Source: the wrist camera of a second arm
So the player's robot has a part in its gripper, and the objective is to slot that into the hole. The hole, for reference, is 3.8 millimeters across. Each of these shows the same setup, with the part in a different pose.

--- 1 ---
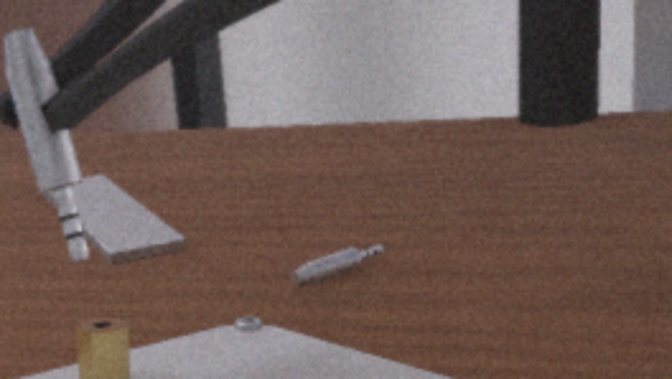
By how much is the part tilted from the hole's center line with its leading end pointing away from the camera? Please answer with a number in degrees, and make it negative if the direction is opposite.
-14

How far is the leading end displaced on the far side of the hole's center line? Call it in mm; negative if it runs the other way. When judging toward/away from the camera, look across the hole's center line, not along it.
2.1
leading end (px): x=81, y=260

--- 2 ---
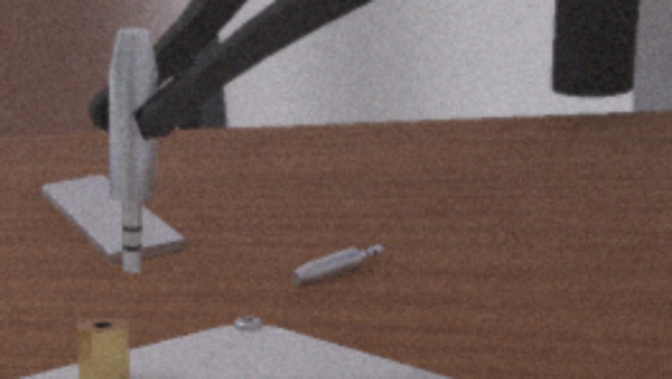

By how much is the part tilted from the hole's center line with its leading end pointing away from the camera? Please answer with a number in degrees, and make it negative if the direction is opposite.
3

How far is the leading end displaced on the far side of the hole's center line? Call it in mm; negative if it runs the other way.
-0.8
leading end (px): x=132, y=271

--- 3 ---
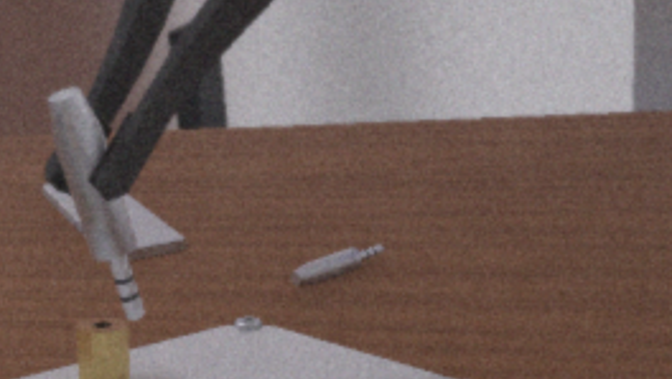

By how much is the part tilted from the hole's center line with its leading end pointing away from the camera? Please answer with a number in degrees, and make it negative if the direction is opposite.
12

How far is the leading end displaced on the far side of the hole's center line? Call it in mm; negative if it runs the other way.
-6.9
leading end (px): x=136, y=316

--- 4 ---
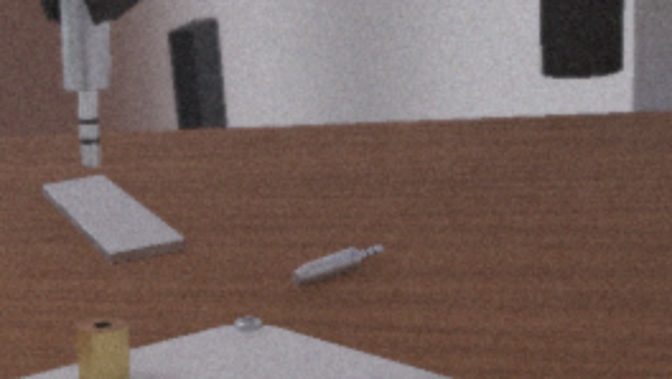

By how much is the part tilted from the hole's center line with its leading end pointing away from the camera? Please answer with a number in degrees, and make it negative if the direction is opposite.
0

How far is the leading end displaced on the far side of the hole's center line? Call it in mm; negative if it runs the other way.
0.5
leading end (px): x=91, y=166

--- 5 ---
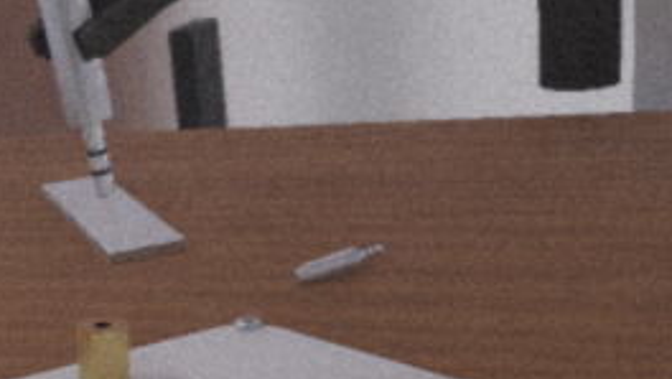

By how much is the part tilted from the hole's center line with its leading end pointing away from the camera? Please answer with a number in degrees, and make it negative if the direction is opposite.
2

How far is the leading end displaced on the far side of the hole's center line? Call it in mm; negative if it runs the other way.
-2.6
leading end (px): x=106, y=196
